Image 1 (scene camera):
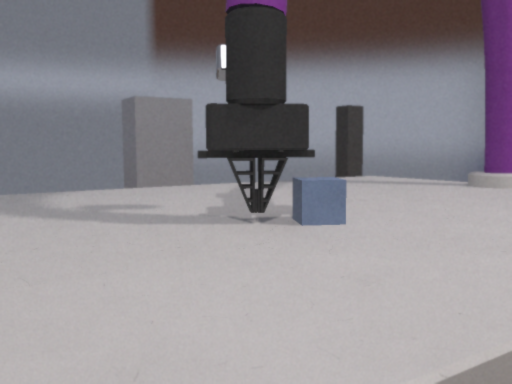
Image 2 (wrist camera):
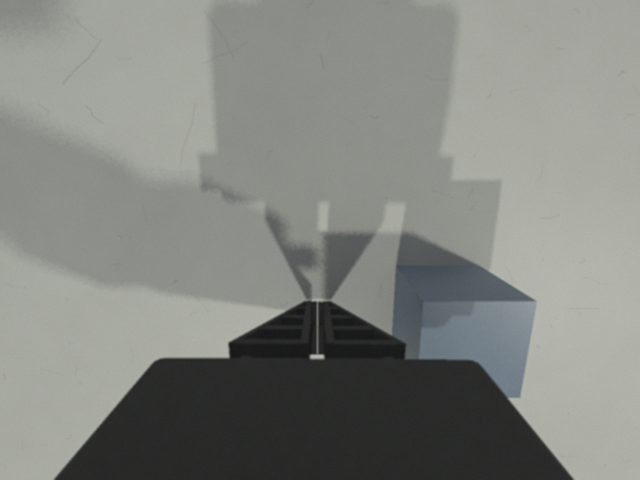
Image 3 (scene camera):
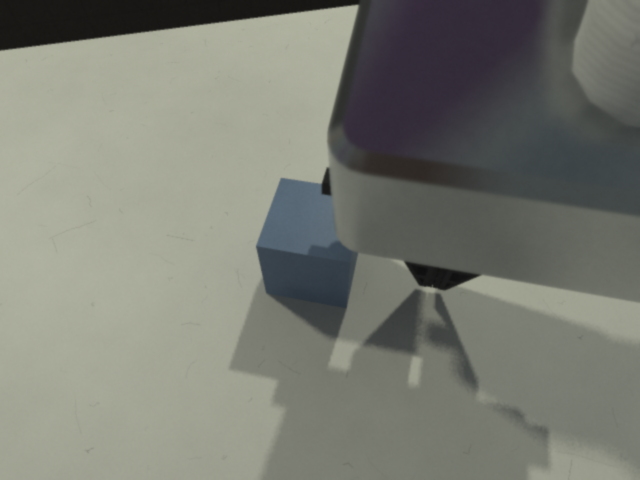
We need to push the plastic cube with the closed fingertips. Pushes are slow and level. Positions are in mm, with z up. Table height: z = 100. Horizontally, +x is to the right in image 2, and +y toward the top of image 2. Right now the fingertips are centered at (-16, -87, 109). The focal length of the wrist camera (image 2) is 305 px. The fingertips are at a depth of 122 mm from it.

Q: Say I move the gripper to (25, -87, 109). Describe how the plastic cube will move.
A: It slides along with almost no turn.
